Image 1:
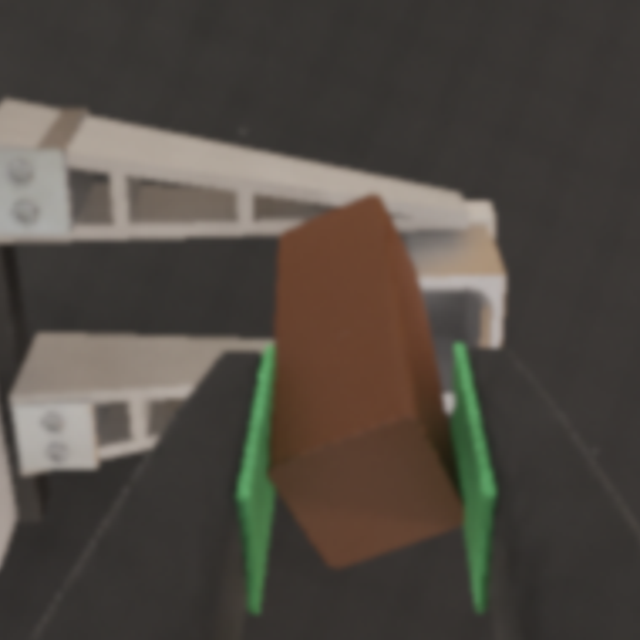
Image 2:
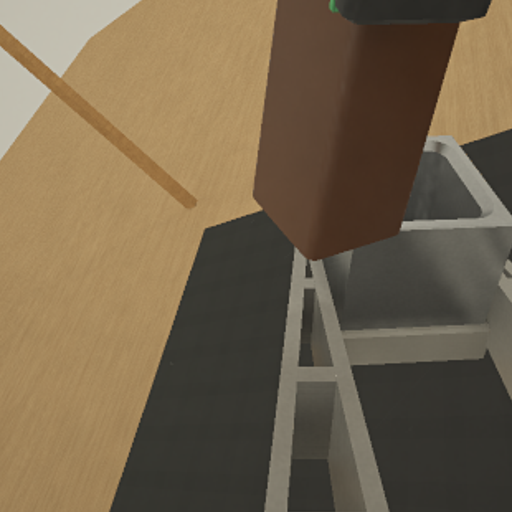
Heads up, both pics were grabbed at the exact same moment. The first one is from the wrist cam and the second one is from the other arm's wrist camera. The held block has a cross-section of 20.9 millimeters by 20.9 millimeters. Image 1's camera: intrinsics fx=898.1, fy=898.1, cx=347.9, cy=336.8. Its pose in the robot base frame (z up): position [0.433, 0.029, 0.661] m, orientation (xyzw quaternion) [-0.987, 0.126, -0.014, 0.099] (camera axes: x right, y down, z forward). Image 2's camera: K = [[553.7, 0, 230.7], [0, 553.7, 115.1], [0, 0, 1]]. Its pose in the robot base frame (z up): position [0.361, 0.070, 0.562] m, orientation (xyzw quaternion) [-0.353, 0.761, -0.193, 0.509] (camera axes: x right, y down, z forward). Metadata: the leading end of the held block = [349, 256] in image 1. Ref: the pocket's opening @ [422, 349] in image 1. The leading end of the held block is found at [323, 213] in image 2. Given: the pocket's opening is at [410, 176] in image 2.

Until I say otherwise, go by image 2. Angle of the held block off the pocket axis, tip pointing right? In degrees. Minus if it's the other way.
-3
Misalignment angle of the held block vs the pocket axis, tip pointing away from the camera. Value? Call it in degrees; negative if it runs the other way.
-4
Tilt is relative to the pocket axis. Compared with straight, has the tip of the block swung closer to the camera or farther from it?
closer
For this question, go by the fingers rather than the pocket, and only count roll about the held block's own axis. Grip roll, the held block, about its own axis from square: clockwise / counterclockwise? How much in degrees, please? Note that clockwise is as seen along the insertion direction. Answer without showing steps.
Counterclockwise, 23°
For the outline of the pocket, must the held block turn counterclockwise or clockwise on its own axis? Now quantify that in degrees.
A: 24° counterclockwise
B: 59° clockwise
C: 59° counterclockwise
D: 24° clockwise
D
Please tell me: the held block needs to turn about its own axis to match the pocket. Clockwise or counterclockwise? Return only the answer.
Clockwise
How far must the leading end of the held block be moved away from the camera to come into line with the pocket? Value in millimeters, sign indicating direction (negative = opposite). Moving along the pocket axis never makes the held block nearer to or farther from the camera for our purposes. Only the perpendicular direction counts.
21.5
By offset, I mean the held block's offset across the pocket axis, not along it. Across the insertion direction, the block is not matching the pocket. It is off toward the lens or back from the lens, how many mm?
Toward the lens, 21.5 mm.
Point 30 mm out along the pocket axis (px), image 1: [433, 433]
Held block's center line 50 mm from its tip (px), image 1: [363, 422]
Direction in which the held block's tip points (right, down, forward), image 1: [-0.04, -0.55, 0.83]
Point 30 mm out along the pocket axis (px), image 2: [437, 48]
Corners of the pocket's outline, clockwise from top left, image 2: [341, 146], [442, 143], [490, 211], [370, 215]
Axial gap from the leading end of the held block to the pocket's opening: 3.1 mm
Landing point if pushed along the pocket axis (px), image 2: [322, 226]
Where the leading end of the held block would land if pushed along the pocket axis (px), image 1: [350, 250]
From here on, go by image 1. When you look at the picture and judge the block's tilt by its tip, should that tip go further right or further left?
The tip should go further right.
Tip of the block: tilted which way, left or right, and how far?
2° to the left
